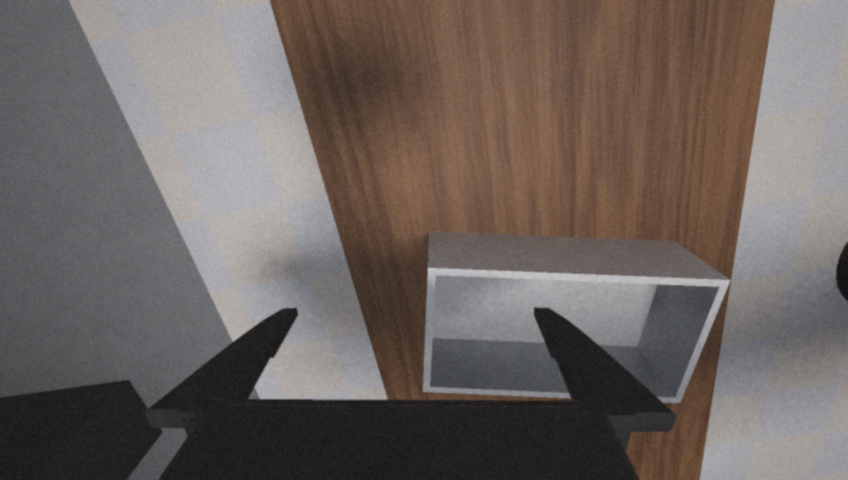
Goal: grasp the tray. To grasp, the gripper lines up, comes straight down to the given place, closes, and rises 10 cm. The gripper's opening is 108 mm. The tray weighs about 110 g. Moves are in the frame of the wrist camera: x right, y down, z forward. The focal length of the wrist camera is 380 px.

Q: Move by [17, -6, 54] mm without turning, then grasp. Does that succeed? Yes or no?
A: Yes

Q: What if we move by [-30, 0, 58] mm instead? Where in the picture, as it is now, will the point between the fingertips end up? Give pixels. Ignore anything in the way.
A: [368, 292]

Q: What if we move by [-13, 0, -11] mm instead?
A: [384, 315]

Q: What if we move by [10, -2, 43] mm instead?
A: [434, 293]

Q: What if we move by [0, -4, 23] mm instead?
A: [415, 293]

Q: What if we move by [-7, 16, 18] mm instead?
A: [401, 334]

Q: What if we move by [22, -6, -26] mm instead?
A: [469, 308]

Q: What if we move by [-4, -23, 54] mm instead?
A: [410, 255]

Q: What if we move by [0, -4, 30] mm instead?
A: [416, 292]
